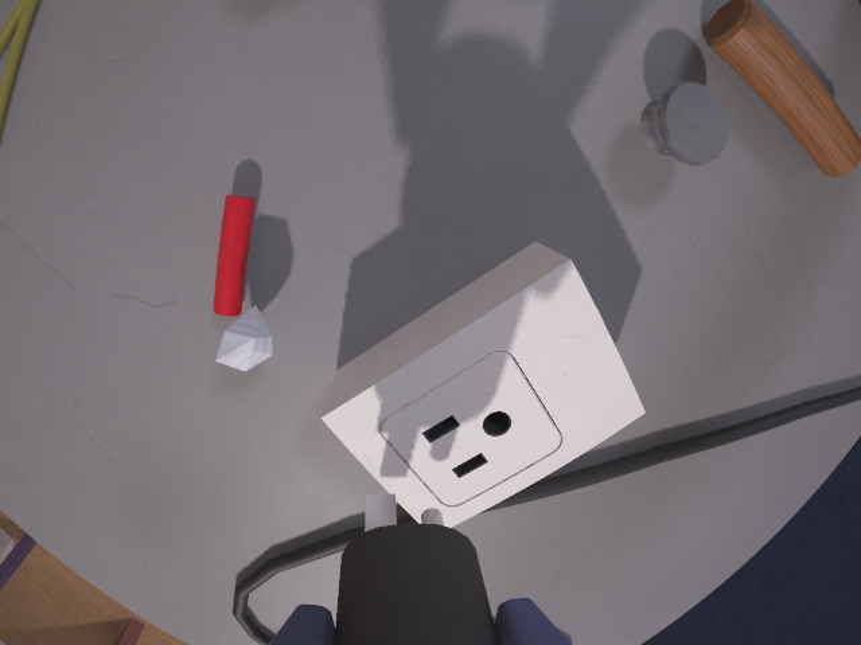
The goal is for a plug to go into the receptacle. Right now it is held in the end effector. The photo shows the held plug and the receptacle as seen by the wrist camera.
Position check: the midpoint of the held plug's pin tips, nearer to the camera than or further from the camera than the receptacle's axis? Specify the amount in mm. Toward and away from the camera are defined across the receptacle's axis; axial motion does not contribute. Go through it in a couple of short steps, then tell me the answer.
Tip at (405, 515), receptacle at (475, 437)
Gap along the axis ≈ 9.1 mm
Pushed straight in, it lands at (405, 490)
Its miss has a component of 44.5 px further from the camera
Scale that way ≈ 3.36 px/mm
Offset = 44.5 / 3.36 = 13.2 mm
Answer: 13.2 mm further
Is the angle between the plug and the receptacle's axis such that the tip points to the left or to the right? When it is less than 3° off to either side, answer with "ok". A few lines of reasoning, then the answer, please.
Tip at (405, 515)
30 mm back along its center line: (413, 623)
If it were straight, that would be at (407, 625)
The difference has a component of 6.1 px to the right
At about 5.69 px/mm, that's 6.1 / 5.69 = 1.1 mm
Its back end leans asin(1.1 / 30) = 2° that way, so its tip points to the left
Answer: ok
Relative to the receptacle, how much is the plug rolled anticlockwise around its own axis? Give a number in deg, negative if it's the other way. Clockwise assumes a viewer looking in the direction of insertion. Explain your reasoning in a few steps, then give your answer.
Across its tip, its midline runs from (369, 517) to (441, 513)
Matched to the receptacle, that would run from (376, 530) to (435, 499)
So it's rolled about 33° clockwise
Answer: -33
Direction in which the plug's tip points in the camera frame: [-0.08, -0.30, 0.95]
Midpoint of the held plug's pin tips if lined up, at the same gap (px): (481, 460)
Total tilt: 2°
